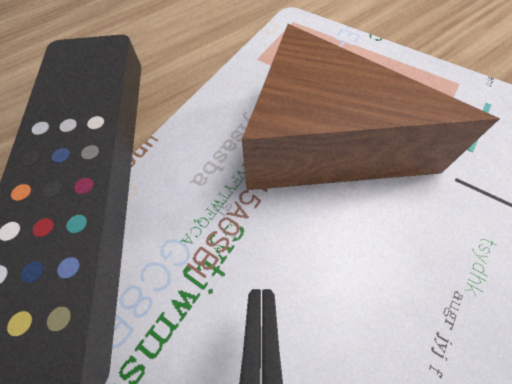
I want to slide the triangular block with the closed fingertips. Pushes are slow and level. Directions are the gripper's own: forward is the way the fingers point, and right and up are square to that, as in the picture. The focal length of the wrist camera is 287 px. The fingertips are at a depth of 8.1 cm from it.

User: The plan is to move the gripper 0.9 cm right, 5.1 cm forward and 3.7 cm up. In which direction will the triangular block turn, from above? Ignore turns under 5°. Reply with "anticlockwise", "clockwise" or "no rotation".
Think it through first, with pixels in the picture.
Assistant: The push goes from [261, 293] to [284, 121].
In the picture, it goes mostly up.
The center of mass is at [329, 121]. Projected to the push's height, it's at [334, 102].
The push's line passes left of the center of mass.
Pushing up, left of the center of mass, turns it clockwise.
Answer: clockwise

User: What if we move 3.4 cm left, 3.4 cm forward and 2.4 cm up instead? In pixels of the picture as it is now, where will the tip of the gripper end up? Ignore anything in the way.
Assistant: [167, 171]

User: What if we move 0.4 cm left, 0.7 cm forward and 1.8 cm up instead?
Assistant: [246, 226]
